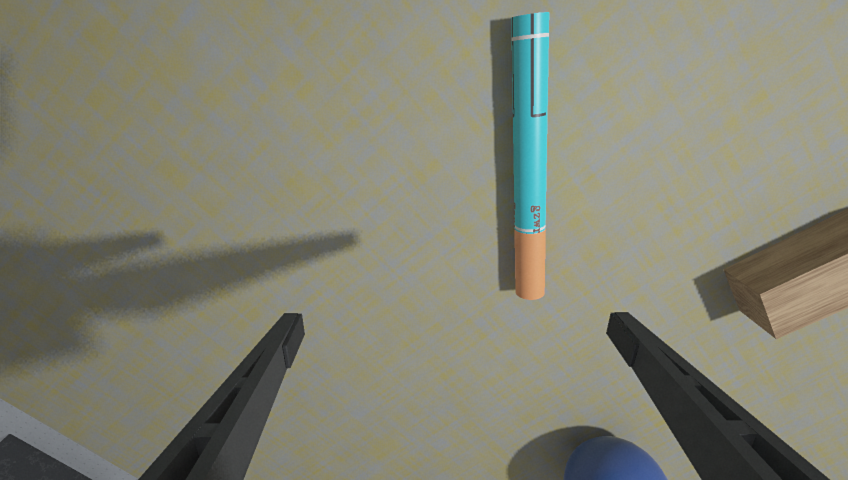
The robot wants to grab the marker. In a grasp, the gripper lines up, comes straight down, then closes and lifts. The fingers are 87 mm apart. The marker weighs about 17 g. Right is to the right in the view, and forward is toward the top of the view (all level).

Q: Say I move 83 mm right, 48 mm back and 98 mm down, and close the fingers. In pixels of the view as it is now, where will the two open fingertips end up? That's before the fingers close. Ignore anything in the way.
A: [508, 290] and [663, 289]

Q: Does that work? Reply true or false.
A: false

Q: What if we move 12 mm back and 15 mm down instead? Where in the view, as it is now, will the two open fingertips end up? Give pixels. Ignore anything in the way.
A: [320, 327] and [582, 326]

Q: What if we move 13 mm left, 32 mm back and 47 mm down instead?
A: [312, 320] and [516, 319]

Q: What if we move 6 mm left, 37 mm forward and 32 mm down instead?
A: [298, 167] and [568, 167]

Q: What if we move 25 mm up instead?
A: [274, 389] and [654, 387]

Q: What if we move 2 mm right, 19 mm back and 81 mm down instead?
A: [356, 257] and [534, 257]

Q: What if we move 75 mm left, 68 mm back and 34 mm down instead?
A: [168, 408] and [371, 407]

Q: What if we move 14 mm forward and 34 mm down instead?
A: [324, 233] and [573, 232]
